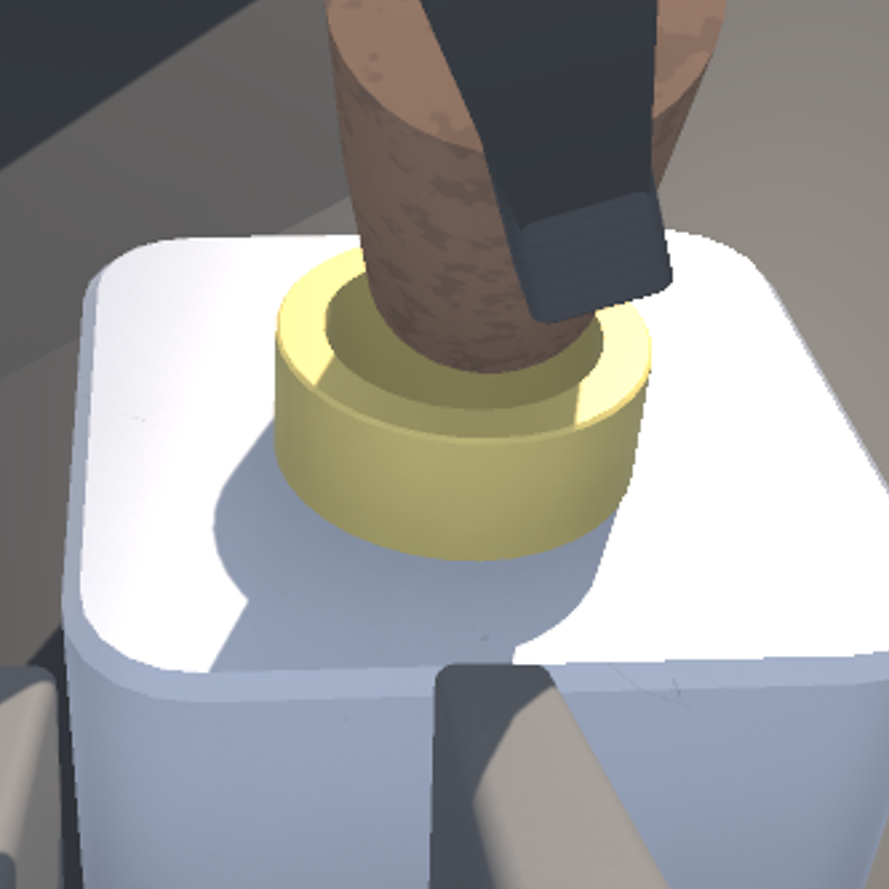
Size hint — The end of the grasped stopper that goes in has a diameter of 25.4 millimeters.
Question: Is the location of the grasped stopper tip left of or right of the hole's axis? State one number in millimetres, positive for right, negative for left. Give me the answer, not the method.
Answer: 1.6
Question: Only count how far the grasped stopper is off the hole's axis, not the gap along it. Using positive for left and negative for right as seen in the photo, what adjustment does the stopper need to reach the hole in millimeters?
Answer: +1.6 mm
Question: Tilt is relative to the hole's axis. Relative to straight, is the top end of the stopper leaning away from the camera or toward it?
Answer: It leans 33 degrees toward the camera.
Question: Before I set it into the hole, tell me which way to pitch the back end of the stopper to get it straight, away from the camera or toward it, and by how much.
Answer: Away from the camera by 33°
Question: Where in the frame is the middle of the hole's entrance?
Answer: [462, 326]
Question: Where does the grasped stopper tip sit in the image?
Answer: [486, 262]
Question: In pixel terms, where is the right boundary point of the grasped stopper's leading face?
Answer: [607, 273]
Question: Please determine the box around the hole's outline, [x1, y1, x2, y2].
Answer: [323, 255, 603, 409]
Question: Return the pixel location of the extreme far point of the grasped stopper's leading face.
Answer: [496, 158]
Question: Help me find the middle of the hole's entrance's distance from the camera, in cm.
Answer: 15.7 cm
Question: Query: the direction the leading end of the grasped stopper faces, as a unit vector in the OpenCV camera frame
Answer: [0.08, 0.39, 0.92]
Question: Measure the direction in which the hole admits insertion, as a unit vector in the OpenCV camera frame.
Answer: [0.00, 0.83, 0.56]
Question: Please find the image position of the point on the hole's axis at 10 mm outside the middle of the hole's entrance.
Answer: [471, 235]
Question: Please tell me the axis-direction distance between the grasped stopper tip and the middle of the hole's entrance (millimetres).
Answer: 7.1 mm
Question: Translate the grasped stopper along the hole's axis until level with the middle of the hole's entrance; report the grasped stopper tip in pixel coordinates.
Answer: [479, 326]
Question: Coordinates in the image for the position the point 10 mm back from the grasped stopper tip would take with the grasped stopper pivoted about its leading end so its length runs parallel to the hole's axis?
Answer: [495, 165]
